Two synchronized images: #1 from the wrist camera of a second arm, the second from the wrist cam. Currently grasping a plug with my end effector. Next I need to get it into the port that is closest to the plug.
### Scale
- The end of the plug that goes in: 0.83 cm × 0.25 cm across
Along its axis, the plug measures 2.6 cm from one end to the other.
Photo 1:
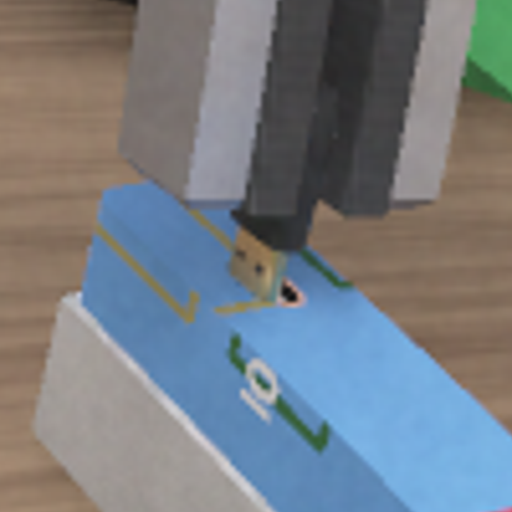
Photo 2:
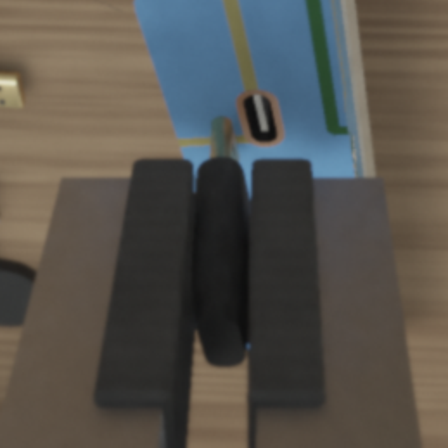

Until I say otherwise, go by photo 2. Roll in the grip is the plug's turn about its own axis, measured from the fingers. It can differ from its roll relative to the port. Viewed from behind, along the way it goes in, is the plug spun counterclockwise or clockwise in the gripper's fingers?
counterclockwise

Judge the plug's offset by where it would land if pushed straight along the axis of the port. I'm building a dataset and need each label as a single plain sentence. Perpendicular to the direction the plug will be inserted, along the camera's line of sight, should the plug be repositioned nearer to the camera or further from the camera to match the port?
It should be repositioned nearer to the camera.

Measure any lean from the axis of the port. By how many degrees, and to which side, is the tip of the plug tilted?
3° to the left

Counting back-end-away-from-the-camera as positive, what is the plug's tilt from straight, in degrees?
-5 degrees

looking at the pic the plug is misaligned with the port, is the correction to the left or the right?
to the right
